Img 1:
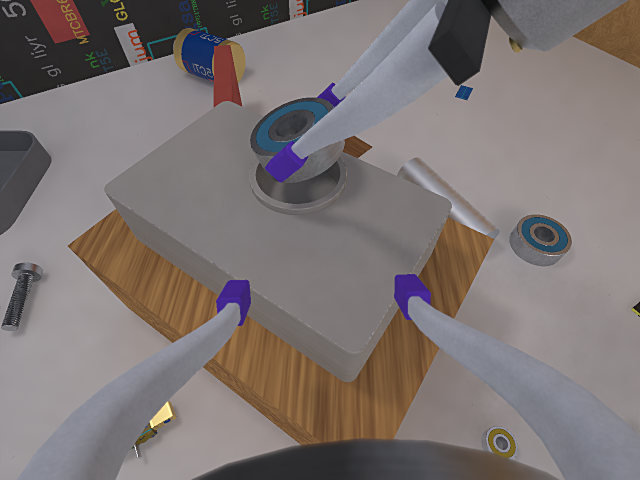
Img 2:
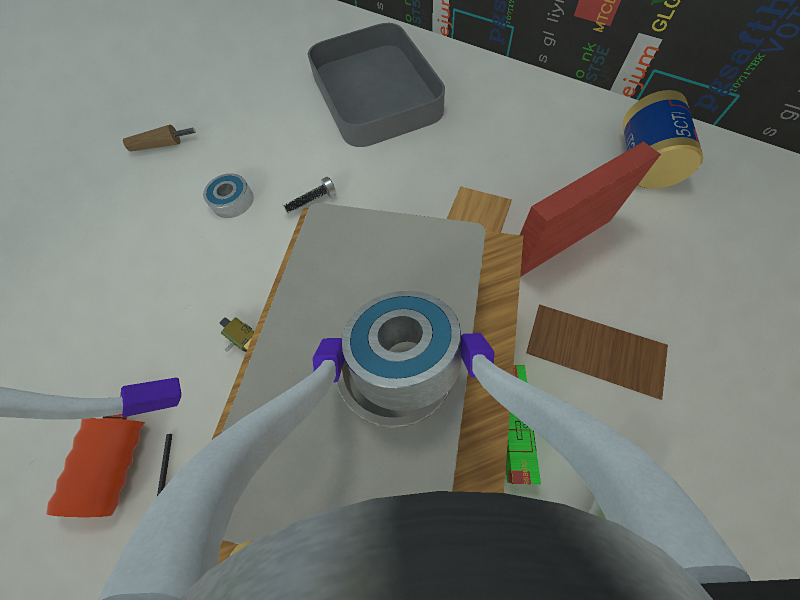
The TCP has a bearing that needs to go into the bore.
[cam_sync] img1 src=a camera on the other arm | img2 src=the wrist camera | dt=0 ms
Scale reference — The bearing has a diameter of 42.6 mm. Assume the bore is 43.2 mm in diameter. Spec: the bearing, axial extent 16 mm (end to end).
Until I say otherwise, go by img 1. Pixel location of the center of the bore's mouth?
[298, 171]
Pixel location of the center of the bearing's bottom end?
[303, 151]
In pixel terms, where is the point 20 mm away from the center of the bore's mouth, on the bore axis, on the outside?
[295, 140]
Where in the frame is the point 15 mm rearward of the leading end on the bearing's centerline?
[292, 127]
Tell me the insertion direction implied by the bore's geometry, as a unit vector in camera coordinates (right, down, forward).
[0.00, 0.58, 0.81]
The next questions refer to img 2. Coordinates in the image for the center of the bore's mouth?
[393, 362]
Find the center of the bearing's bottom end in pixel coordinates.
[405, 358]
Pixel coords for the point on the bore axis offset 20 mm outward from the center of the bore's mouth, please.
[389, 348]
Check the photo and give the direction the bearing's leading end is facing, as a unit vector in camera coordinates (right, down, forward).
[0.14, 0.68, 0.72]
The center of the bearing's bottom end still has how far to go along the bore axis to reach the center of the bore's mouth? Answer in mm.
9 mm
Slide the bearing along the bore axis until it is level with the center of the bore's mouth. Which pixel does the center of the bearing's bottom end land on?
[406, 364]
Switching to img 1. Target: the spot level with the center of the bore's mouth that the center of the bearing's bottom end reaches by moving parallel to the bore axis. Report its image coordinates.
[304, 165]
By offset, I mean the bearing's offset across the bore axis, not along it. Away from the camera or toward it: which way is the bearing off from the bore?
away
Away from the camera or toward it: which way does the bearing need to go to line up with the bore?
toward
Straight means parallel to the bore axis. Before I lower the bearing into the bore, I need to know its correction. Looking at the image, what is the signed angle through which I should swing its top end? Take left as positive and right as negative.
-18°
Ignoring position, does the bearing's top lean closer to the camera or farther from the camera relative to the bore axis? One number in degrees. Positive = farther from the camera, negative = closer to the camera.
4
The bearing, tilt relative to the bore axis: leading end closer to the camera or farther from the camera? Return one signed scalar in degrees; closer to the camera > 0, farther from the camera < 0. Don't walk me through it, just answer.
4
